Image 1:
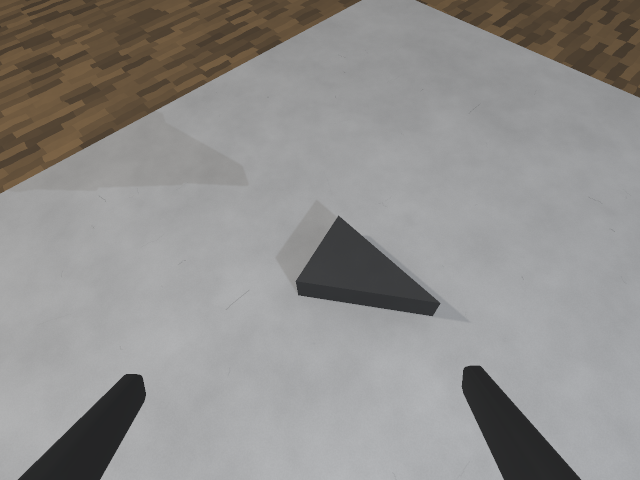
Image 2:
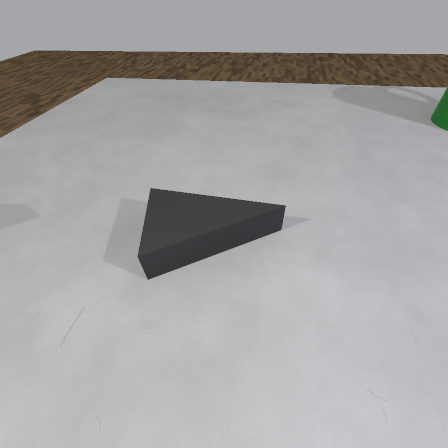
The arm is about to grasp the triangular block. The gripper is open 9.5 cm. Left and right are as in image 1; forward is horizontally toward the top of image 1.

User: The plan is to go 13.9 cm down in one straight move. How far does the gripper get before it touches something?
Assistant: About 13.0 cm
